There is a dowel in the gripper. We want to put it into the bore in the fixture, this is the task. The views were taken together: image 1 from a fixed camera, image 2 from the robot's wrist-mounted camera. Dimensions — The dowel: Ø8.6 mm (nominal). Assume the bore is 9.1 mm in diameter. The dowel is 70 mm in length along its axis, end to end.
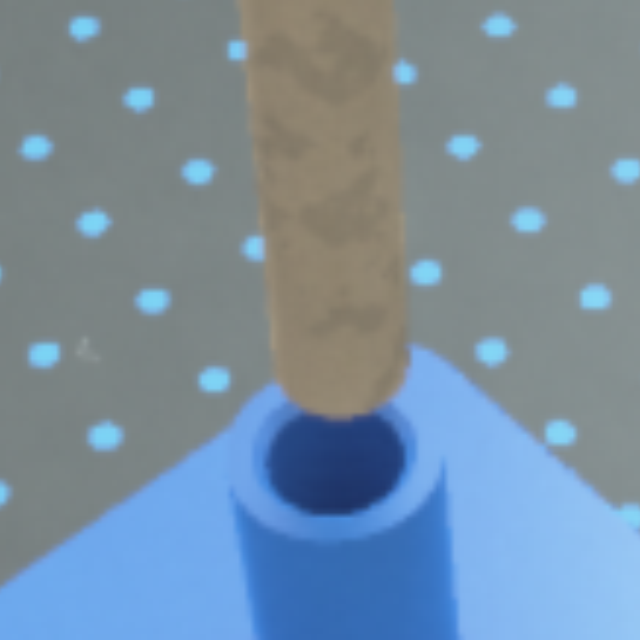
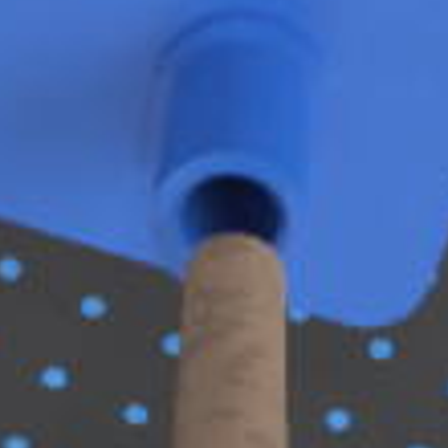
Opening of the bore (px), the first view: (334, 452)
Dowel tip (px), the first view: (341, 363)
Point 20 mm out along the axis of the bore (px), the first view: (308, 249)
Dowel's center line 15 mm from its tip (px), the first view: (330, 200)
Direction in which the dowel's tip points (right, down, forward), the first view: [-0.05, 0.58, 0.81]
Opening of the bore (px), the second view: (229, 225)
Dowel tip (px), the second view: (234, 278)
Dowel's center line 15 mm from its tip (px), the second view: (231, 367)
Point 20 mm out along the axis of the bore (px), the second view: (218, 333)
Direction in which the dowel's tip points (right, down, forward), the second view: [0.02, -0.41, 0.91]
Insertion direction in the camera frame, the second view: [0.05, -0.39, 0.92]
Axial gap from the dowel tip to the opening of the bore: 8.7 mm
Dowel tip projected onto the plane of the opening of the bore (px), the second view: (238, 233)
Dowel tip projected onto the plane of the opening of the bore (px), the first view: (351, 448)

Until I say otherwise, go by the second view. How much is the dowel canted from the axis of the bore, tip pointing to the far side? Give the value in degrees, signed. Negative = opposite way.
-1

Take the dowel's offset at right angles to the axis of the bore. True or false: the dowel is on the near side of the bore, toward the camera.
False

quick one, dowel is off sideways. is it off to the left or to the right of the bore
to the right

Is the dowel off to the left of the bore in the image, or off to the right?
It's off to the right.
